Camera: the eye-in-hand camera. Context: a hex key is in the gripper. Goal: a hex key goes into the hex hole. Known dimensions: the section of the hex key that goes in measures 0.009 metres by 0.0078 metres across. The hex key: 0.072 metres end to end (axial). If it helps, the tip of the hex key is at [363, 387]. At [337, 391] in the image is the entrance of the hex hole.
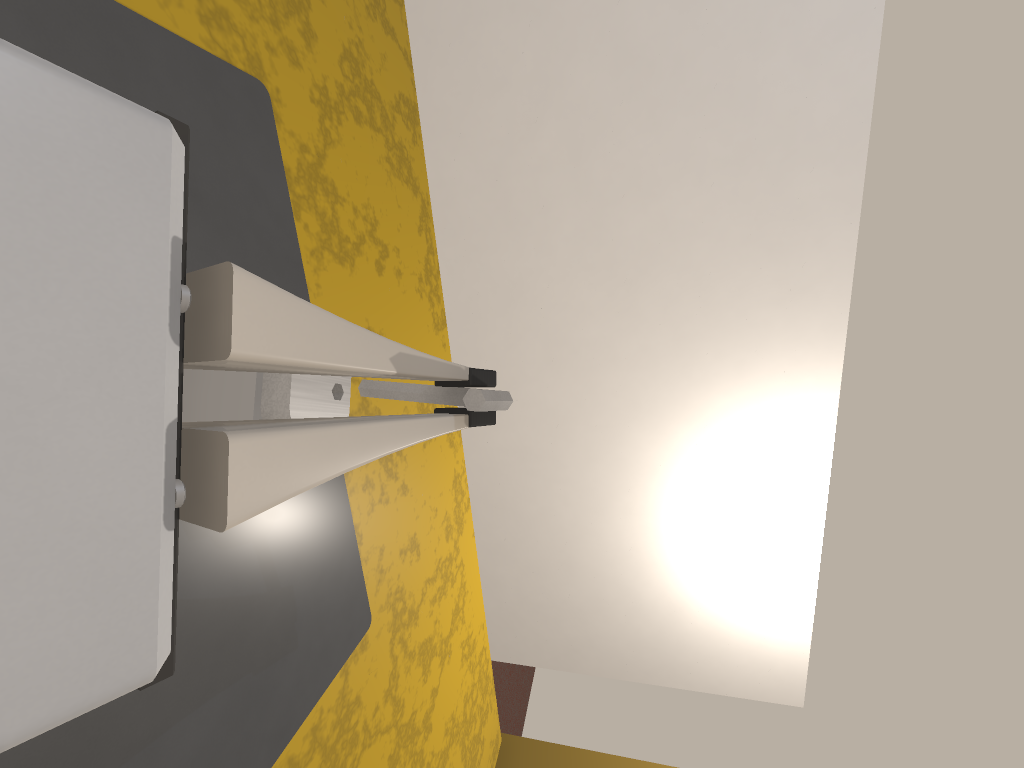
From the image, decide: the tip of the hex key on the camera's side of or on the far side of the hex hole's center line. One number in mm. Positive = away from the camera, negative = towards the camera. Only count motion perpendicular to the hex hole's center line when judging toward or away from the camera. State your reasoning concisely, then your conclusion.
Tip at [363, 387], hex hole at [337, 391]
Gap along the axis ≈ 23.2 mm
Pushed straight in, it lands at [321, 389]
Its miss has a component of 16.7 px towards the camera
Scale that way ≈ 1.37 px/mm
Offset = 16.7 / 1.37 = 12.2 mm
So: -12.2

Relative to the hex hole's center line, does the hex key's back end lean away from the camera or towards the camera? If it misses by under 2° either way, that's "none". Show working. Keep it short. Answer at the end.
Tip at [363, 387]
50 mm back along its center line: [460, 396]
If it were straight, that would be at [465, 385]
The difference has a component of 4.5 px towards the camera
At about 0.85 px/mm, that's 4.5 / 0.85 = 5.3 mm
Its back end leans asin(5.3 / 50) = 6° that way, so its tip points away from the camera
So: towards
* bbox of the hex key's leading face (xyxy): [358, 380, 369, 395]
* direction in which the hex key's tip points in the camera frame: [-0.93, -0.07, 0.36]
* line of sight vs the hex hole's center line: 53°
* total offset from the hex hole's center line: 12.3 mm
